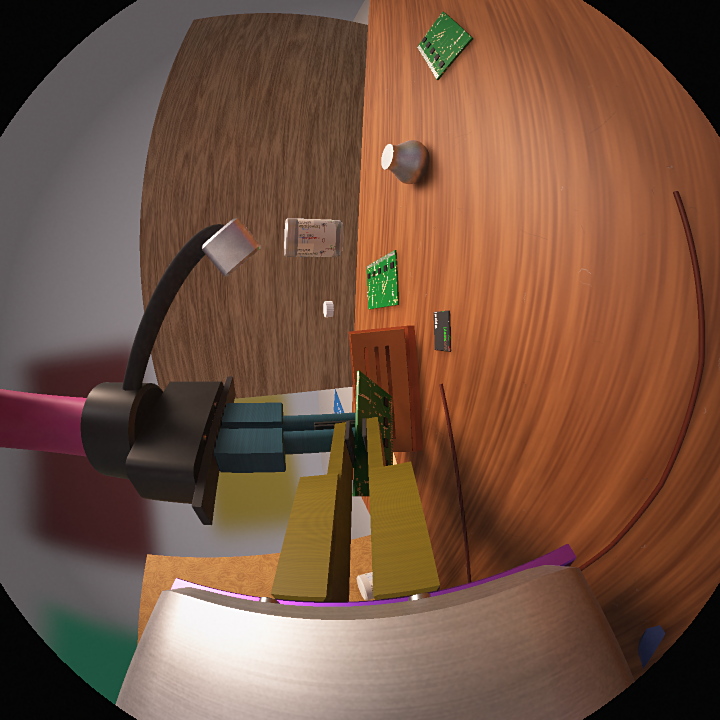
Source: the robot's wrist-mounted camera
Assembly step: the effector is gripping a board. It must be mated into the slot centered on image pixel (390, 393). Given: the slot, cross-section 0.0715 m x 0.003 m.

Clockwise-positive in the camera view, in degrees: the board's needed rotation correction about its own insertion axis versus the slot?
5°
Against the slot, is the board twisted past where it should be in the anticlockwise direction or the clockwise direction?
anticlockwise
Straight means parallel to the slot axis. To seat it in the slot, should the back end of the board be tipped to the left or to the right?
right
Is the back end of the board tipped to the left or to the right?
left
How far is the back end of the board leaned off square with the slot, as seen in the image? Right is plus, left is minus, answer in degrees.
-19°
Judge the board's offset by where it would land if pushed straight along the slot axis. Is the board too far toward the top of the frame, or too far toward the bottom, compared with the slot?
Too far toward the bottom
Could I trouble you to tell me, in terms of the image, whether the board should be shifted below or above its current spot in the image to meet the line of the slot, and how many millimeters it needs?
Above, 32.3 mm
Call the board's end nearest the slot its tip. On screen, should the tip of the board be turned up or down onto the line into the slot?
up
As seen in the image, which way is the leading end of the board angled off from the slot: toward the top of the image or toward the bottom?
bottom
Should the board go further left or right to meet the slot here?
left
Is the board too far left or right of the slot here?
right
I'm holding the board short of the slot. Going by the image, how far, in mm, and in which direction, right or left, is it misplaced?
3.9 mm, right
